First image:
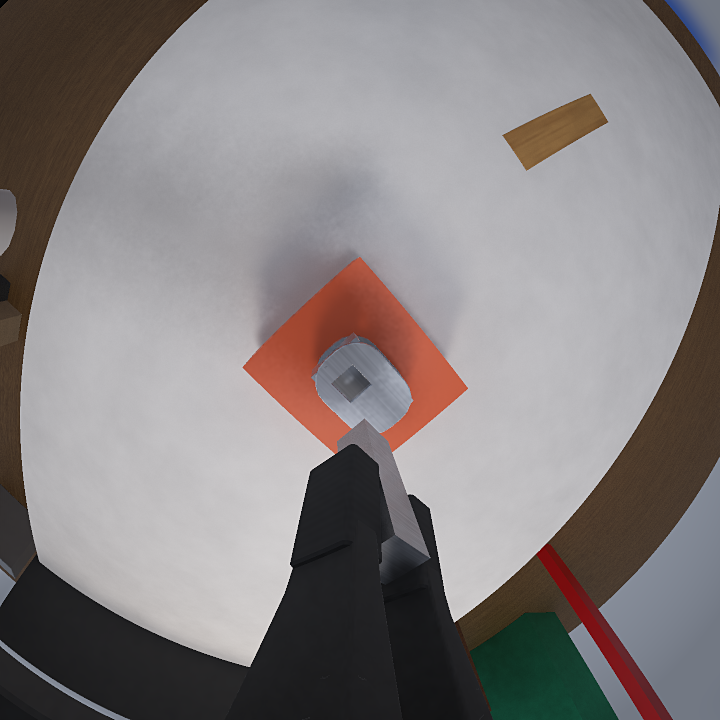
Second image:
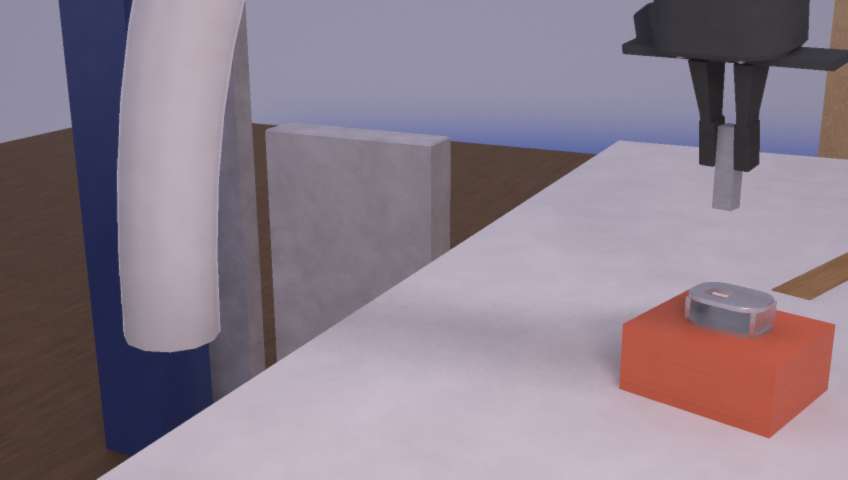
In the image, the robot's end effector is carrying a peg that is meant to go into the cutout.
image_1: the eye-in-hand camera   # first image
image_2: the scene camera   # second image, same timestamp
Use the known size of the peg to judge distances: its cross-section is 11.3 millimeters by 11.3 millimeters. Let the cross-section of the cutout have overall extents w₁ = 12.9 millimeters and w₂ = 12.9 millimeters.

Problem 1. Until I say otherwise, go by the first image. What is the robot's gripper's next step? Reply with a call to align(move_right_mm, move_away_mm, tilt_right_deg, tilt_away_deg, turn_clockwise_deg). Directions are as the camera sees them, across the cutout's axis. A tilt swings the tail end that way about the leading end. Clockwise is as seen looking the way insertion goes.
align(0.6, -0.3, 0, 0, 0)
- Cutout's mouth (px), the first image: (351, 384)
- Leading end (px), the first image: (362, 441)
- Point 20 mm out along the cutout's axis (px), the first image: (355, 401)
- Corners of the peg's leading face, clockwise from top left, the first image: (336, 441), (364, 418), (388, 441), (361, 462)
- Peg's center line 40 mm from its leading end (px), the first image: (383, 536)
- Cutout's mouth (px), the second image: (719, 292)
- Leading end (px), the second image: (725, 207)
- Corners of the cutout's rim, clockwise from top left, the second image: (703, 293), (713, 287), (734, 292), (724, 298)
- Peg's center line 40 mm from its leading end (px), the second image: (731, 138)
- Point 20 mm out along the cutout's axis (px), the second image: (721, 260)
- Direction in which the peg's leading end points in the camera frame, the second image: [0.00, 0.96, 0.29]
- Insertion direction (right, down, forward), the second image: [0.00, 0.96, 0.29]
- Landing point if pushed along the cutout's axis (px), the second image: (718, 292)
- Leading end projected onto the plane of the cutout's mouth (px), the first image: (350, 385)
